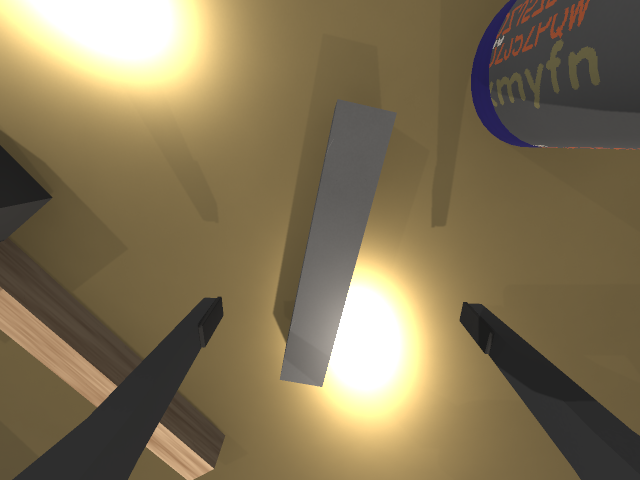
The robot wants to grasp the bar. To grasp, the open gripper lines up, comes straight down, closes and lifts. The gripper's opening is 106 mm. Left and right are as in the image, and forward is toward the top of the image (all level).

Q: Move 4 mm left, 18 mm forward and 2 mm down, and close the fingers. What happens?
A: The fingers miss it, and close on air.

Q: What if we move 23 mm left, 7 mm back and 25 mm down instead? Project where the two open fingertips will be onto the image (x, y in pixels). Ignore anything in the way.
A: [196, 292] and [393, 296]

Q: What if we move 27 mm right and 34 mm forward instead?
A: [278, 234] and [539, 239]
